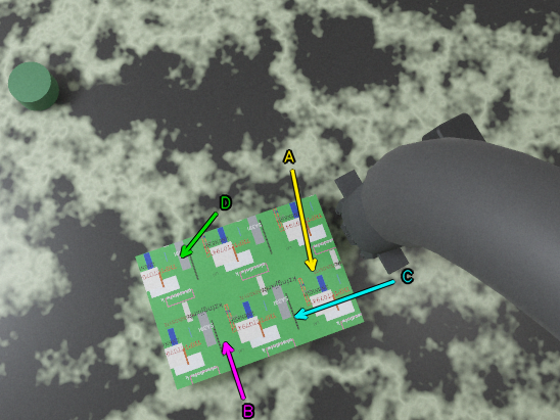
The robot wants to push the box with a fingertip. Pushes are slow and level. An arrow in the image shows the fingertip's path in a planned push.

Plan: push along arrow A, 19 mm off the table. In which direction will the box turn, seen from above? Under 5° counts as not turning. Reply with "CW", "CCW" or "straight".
CW
